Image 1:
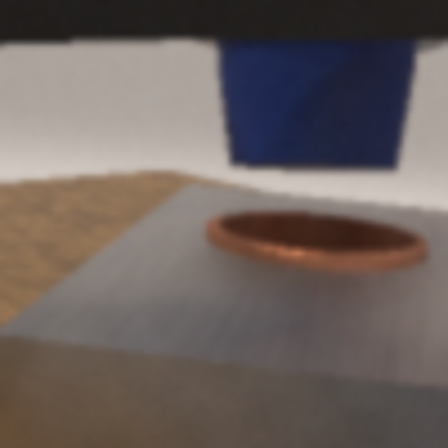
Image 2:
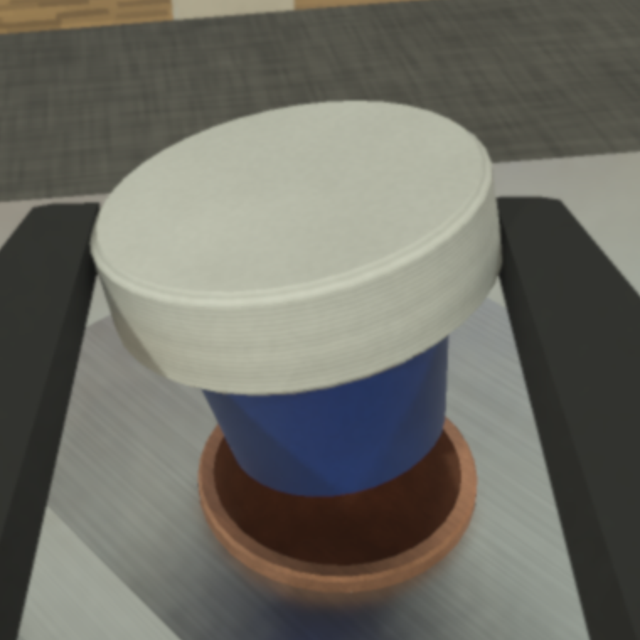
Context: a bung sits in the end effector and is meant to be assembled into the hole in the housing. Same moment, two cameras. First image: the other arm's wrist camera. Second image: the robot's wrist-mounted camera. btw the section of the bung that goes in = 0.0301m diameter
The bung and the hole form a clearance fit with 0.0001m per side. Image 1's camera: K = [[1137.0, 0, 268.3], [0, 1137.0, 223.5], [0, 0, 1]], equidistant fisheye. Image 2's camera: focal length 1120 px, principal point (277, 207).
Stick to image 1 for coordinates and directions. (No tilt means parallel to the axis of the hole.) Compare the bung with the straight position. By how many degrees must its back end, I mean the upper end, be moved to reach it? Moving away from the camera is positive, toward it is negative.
-10.5°
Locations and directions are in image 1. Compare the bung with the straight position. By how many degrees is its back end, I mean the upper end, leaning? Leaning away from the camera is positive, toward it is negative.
+10.5°
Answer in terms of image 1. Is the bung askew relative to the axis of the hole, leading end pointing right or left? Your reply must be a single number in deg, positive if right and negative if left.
+3.7
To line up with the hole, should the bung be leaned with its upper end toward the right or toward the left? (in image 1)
Its upper end should be leaned toward the right.
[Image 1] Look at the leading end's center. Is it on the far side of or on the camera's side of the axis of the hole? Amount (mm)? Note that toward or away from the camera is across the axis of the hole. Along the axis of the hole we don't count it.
camera's side, 1.3 mm
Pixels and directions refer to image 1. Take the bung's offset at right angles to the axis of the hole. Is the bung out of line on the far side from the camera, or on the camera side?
On the camera side, 1.3 mm.
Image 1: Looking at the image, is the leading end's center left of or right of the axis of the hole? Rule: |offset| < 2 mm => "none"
none
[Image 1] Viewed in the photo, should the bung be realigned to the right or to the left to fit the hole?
Right
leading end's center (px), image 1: (313, 168)
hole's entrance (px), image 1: (317, 231)
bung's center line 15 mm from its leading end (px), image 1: (316, 69)
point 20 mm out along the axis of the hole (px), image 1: (329, 100)
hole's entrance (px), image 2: (336, 465)
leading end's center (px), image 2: (337, 418)
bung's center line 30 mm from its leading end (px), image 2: (288, 195)
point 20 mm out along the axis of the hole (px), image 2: (338, 339)
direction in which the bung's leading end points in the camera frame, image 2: [0.20, 0.87, 0.46]
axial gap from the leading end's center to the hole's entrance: 9.7 mm
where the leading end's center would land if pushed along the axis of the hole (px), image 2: (336, 477)
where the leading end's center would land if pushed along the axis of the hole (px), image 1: (307, 231)
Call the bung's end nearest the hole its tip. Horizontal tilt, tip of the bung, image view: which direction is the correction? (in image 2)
Left
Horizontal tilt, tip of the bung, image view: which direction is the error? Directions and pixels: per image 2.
Right
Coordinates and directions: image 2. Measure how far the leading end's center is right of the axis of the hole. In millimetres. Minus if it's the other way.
0.0
